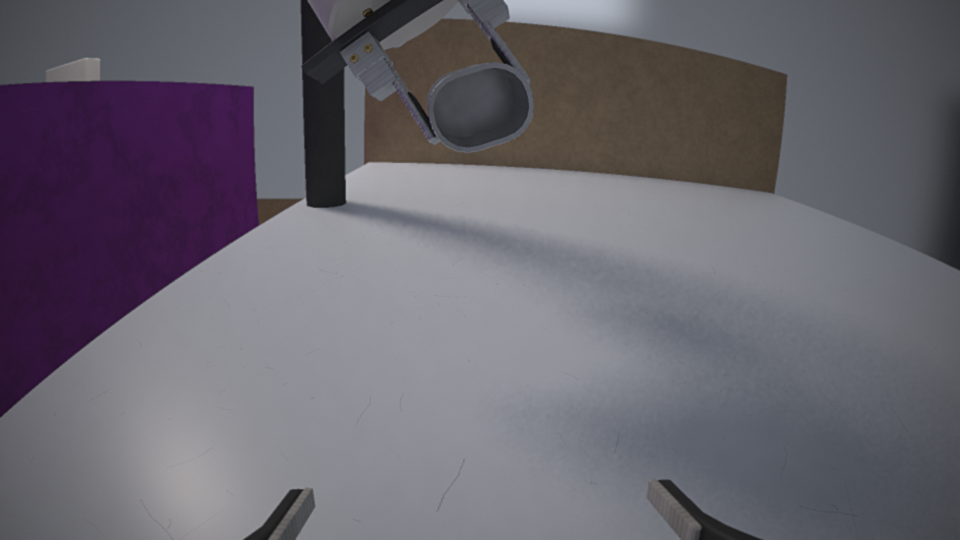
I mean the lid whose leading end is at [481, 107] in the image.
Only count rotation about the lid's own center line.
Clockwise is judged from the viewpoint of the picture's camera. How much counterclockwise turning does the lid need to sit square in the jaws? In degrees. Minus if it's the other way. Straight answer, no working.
+15
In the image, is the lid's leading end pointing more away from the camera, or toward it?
toward
